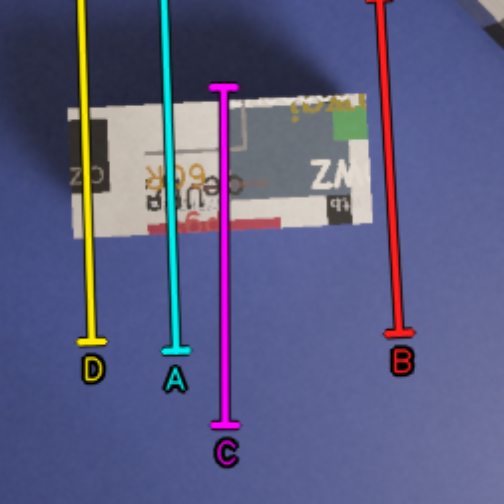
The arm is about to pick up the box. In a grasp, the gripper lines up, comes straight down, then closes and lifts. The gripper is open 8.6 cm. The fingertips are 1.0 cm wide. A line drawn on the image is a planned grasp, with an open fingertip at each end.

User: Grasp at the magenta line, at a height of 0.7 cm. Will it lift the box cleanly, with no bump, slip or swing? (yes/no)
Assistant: yes
